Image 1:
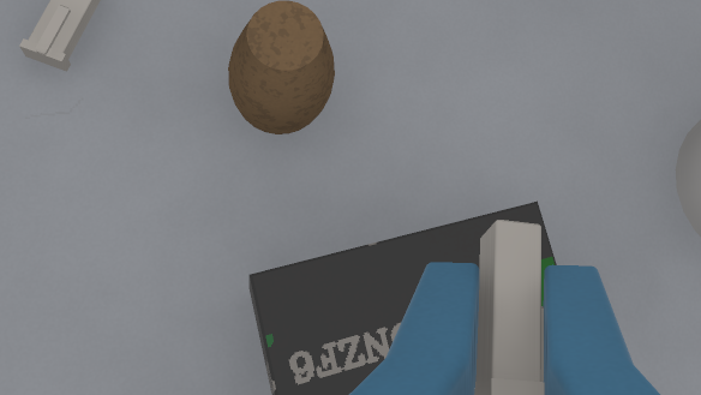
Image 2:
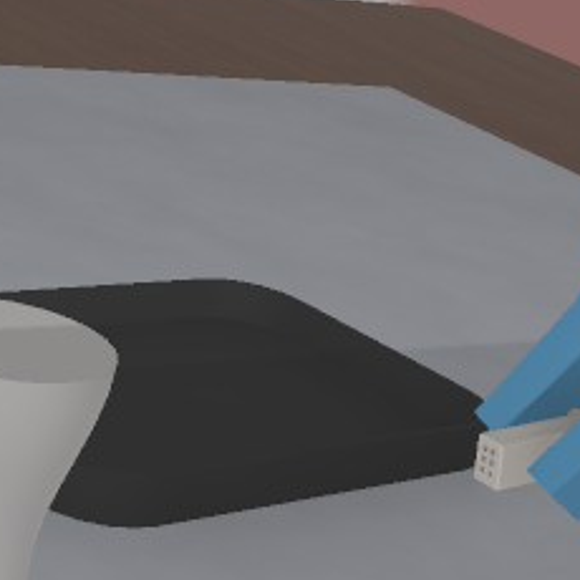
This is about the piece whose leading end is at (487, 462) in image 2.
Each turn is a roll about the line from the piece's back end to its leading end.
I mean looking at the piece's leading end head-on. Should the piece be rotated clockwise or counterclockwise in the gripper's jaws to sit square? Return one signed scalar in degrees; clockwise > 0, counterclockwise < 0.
16.9
